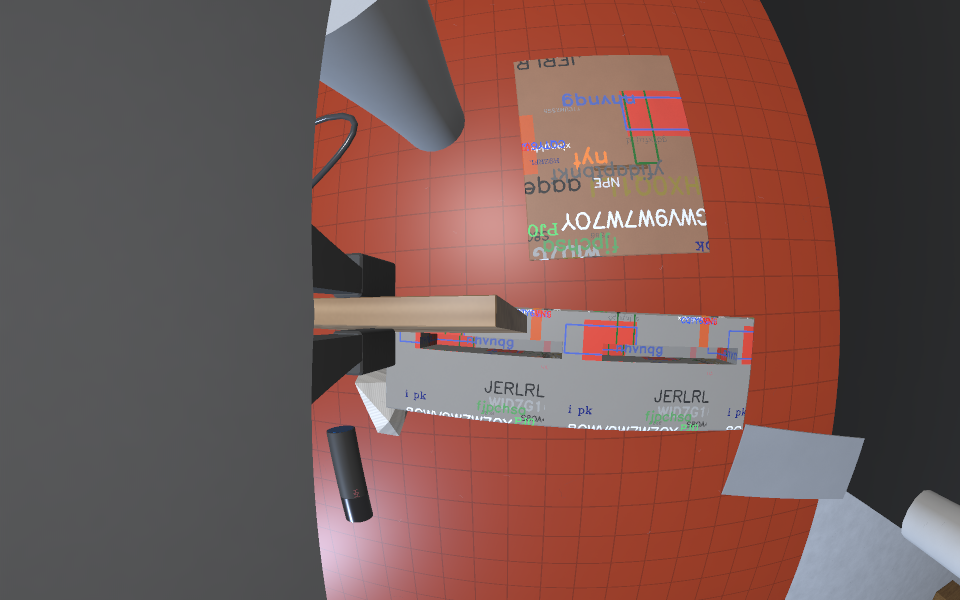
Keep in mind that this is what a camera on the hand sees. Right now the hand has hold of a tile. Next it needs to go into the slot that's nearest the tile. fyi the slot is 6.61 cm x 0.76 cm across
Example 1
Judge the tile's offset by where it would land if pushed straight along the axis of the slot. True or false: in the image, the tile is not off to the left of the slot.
False
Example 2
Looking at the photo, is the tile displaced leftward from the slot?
Yes
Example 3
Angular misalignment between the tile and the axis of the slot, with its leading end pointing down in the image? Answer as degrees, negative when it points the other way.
4
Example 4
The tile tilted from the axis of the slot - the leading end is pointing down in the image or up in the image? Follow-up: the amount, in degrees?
down, 4 deg
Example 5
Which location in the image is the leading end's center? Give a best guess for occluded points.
(438, 324)
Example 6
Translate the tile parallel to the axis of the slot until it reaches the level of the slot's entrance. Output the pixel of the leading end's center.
(463, 322)
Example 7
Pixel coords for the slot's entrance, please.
(488, 345)
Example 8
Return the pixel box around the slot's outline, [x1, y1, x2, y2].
[419, 332, 562, 358]
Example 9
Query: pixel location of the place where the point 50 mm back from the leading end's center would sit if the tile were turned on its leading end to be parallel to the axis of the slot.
(373, 329)
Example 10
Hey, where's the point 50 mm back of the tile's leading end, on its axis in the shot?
(374, 315)
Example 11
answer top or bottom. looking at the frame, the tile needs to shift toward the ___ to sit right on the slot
bottom
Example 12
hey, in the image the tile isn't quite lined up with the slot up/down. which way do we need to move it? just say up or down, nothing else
down
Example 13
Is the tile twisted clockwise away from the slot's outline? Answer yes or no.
No
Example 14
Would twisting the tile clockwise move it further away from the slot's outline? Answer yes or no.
No
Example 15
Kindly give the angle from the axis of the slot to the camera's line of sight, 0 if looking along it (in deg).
12 deg
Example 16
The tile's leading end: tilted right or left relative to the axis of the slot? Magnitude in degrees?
0 deg
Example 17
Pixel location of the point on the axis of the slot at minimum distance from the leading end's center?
(469, 353)
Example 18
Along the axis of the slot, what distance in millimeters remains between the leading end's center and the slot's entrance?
Unclear when looking along the axis: about 22 to 40 mm. A side view would settle it.
